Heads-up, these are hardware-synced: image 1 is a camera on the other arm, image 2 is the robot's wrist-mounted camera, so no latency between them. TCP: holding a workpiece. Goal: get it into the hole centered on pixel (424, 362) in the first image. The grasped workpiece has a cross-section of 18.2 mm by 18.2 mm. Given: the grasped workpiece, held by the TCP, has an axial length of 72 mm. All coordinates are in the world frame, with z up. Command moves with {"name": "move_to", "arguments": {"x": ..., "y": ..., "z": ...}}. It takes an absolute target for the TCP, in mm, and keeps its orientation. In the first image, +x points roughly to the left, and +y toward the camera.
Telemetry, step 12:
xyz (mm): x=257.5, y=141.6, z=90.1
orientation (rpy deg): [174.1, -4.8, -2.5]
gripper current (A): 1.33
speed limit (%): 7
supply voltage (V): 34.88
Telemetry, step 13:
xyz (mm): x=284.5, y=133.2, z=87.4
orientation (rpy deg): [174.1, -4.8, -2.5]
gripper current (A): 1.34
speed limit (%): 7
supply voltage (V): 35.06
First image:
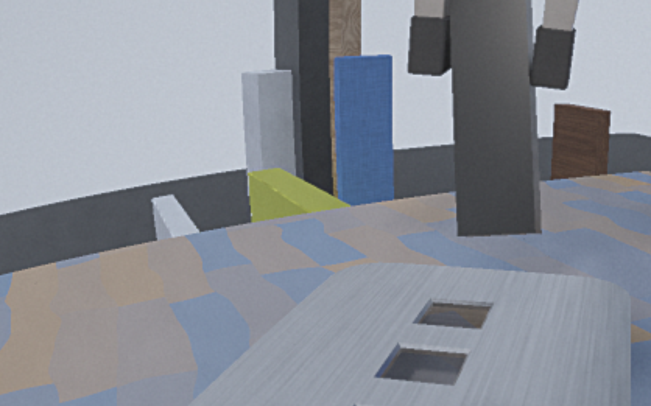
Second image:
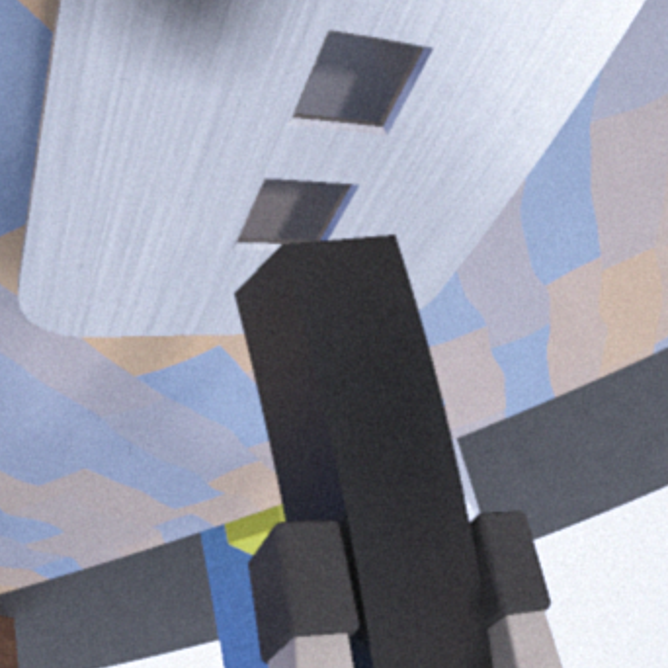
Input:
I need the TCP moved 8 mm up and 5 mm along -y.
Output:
{"name": "move_to", "arguments": {"x": 284.5, "y": 128.2, "z": 95.4}}

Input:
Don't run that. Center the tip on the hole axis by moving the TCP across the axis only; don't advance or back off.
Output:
{"name": "move_to", "arguments": {"x": 303.2, "y": 139.2, "z": 87.4}}

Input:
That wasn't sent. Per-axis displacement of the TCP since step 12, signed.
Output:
x=27.0, y=-8.4, z=-2.7
